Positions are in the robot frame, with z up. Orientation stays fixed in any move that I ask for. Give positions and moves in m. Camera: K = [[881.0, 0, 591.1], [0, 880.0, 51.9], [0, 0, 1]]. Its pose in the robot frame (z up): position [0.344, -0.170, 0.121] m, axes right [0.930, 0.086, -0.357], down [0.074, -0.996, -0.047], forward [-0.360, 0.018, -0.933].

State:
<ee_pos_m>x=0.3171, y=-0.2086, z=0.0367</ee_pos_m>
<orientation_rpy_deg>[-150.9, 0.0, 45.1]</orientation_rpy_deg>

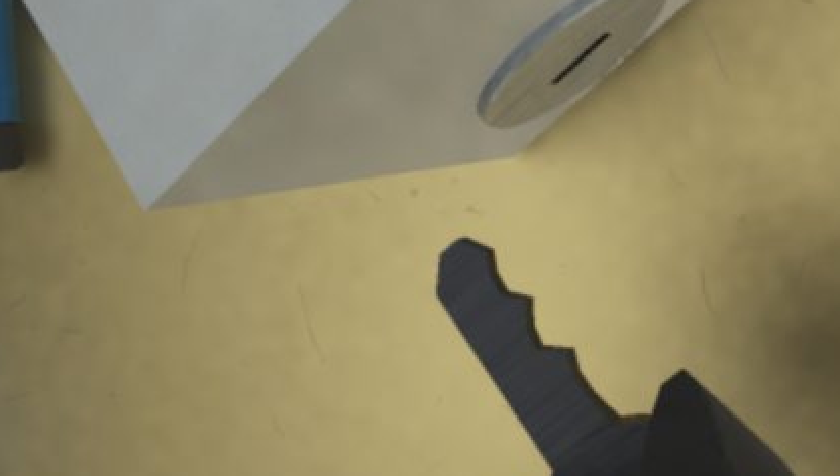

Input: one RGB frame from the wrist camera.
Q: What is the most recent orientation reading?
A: [-150.9, 0.0, 45.1]
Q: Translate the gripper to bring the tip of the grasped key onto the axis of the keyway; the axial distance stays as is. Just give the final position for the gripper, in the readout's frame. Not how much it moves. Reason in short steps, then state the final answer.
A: Now at x=0.3171, y=-0.2086, z=0.0367
Move by x=0.0132, y=0.0133, z=-0.0171
x: 0.3171 + 0.0132 = 0.3303
y: -0.2086 + 0.0133 = -0.1953
z: 0.0367 - 0.0171 = 0.0196
Answer: x=0.3303, y=-0.1953, z=0.0196
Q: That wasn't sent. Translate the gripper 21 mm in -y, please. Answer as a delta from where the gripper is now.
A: x=0.0000, y=-0.0210, z=0.0000
